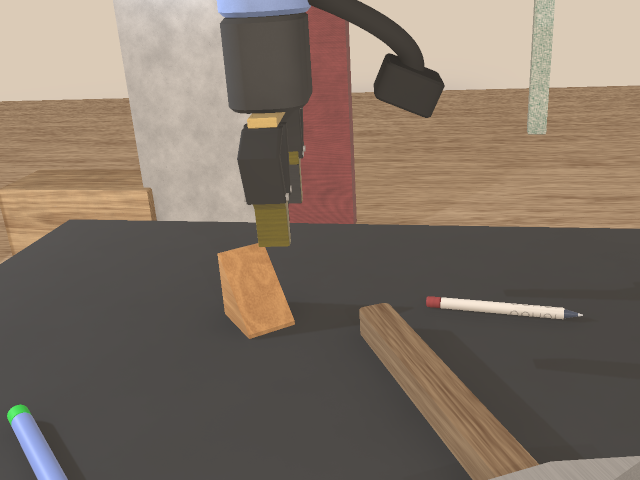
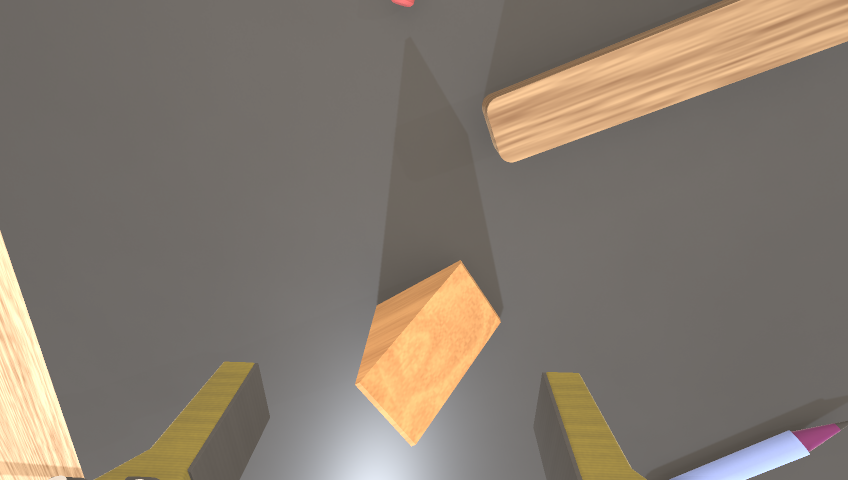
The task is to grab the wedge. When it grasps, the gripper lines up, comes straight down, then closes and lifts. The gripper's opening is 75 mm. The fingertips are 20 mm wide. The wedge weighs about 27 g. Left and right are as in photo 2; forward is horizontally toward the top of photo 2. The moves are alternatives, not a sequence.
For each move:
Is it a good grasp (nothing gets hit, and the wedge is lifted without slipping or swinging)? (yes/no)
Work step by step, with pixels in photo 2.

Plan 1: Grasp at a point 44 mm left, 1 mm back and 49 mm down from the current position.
Open fingertips: (207, 294) and (394, 299)
Their height above the table: 23 mm
Way in: a finger hits the wedge at (398, 336).
Answer: no

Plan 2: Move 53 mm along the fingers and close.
Open fingertips: (319, 290) and (507, 295)
Their height above the table: 19 mm
Way in: clear.
The fingers overlap it by 13 mm from their tips.
They meet a corner or a slope.
That's too steep for friction to hold.
Answer: no
